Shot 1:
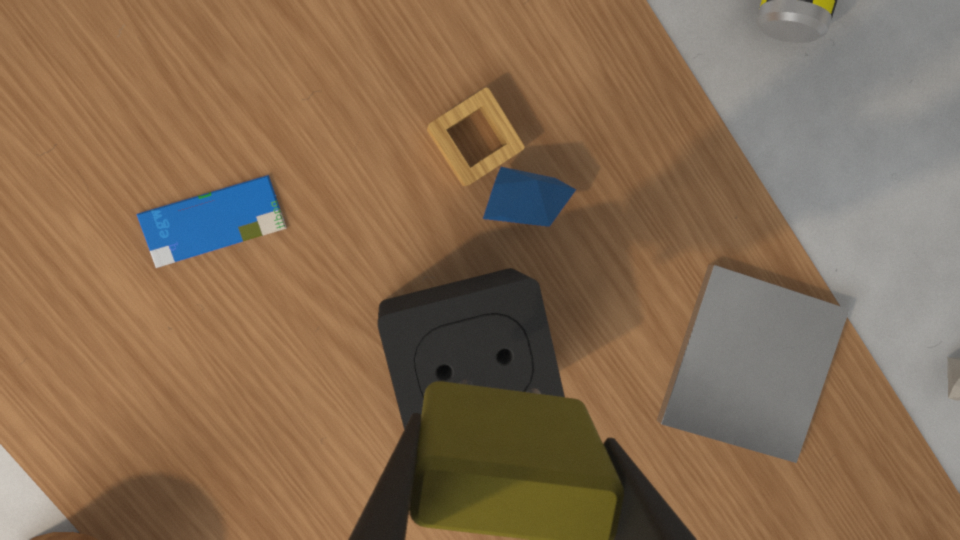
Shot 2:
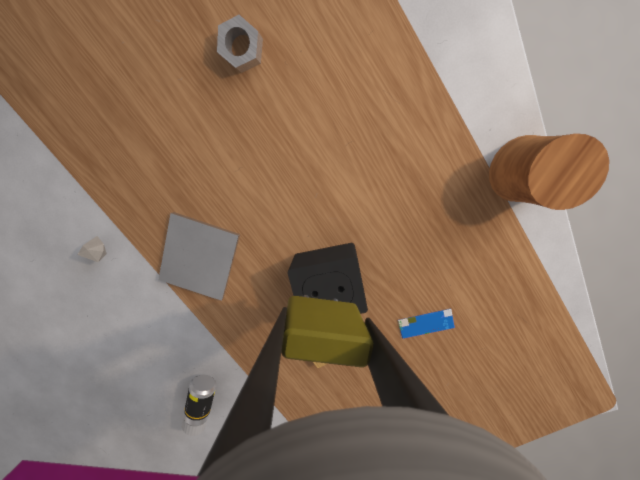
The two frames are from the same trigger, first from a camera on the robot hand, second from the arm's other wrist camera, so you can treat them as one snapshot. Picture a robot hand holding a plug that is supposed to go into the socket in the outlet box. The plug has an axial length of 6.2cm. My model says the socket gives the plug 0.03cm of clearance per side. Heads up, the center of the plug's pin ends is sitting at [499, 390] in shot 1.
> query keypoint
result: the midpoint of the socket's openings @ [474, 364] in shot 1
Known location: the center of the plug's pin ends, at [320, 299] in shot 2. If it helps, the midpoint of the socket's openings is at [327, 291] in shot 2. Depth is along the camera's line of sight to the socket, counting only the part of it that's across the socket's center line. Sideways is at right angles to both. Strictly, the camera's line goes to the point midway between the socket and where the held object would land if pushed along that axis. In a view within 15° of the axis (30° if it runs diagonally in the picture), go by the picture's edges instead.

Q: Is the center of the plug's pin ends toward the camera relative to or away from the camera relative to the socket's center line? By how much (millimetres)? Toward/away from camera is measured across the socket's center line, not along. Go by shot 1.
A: Away, 5.1 mm

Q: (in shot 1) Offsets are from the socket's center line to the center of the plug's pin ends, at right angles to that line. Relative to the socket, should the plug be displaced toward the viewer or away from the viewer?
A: Toward the viewer

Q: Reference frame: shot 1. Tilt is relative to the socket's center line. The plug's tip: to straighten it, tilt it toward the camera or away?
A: Away, by 2°.

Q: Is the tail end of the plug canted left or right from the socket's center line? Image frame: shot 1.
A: Left

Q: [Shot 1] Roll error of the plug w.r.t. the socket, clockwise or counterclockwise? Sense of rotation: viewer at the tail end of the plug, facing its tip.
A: Clockwise

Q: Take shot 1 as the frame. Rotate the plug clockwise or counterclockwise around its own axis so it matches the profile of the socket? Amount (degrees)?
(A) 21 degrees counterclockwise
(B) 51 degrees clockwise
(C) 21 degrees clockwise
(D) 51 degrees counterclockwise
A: A

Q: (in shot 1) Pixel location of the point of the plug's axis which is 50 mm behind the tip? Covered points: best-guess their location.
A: [513, 477]

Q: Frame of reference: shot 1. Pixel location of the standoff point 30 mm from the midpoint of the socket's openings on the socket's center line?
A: [489, 390]

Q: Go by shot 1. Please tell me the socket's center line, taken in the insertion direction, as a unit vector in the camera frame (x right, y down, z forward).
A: [-0.13, -0.09, 0.99]

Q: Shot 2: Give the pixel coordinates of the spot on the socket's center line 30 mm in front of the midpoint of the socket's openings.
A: [326, 313]

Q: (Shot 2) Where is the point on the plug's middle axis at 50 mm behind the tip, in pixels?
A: [325, 337]

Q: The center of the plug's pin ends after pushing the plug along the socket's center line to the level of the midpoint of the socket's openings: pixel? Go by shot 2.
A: [321, 287]

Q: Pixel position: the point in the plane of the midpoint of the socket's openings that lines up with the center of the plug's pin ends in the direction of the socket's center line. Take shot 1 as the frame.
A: [489, 374]

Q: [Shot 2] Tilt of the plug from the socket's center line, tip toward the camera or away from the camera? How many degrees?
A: Away, 6 degrees

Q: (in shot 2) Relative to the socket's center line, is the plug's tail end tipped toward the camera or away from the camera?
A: Toward
